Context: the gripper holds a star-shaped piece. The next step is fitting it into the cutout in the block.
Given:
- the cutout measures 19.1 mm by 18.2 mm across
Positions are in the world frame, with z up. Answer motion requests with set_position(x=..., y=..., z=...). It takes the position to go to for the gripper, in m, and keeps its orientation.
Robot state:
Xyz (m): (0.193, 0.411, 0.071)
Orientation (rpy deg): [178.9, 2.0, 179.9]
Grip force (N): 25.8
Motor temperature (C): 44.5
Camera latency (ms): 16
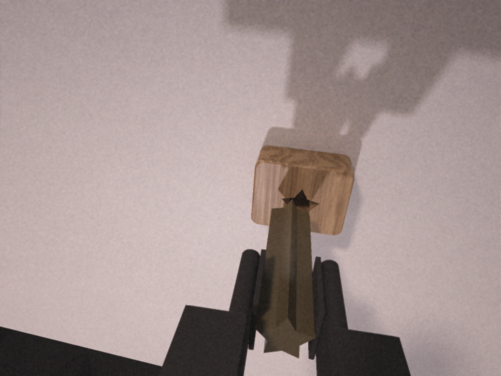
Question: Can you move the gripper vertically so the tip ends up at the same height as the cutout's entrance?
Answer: set_position(x=0.193, y=0.411, z=0.061)
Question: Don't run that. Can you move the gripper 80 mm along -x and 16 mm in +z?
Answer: set_position(x=0.113, y=0.411, z=0.087)
